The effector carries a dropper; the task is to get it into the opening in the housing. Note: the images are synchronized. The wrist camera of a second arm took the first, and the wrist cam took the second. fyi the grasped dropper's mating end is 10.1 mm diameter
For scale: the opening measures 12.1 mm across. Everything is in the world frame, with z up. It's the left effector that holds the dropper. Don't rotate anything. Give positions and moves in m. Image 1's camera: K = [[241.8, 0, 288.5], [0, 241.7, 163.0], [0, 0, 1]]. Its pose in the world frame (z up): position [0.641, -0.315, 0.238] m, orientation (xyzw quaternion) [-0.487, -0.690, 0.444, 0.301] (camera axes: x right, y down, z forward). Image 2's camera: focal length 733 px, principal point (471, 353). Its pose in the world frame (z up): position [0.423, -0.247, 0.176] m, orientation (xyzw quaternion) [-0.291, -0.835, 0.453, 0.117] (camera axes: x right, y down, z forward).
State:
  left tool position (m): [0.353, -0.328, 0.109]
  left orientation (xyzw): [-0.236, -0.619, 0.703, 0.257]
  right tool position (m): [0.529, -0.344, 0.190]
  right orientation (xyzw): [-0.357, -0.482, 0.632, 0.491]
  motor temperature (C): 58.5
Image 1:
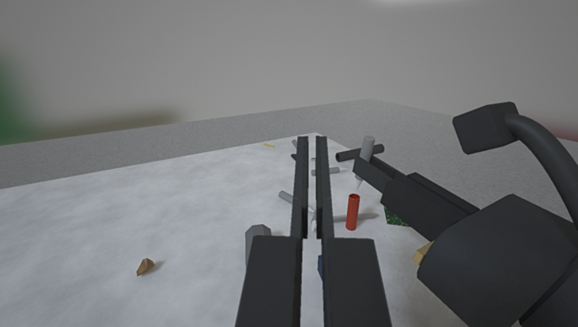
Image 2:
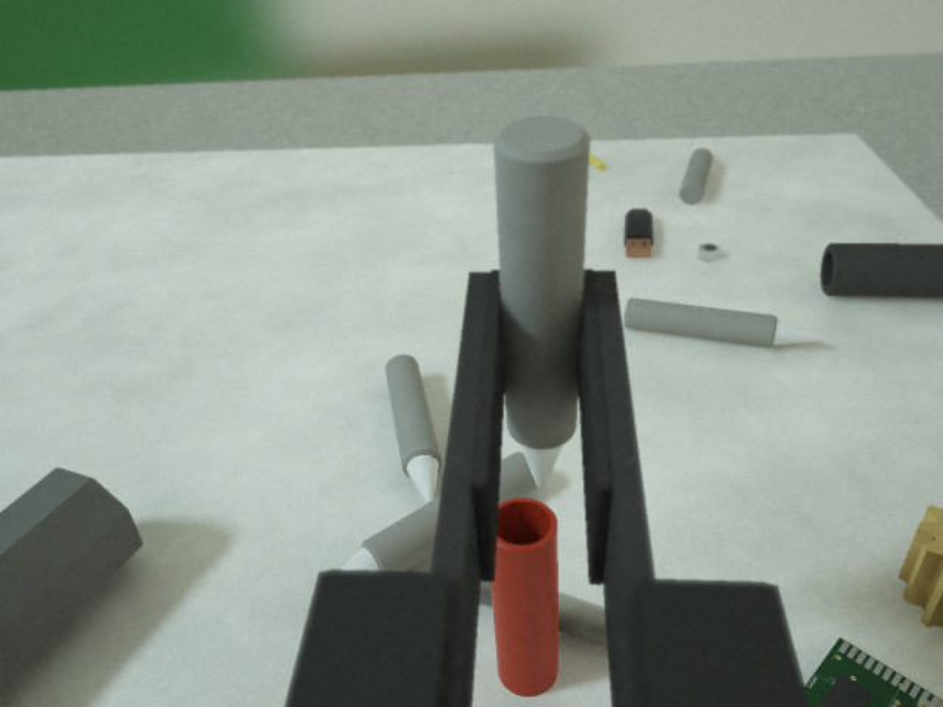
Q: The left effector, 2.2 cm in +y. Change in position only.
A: [0.000, 0.022, 0.000]
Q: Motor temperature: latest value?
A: 58.5 C
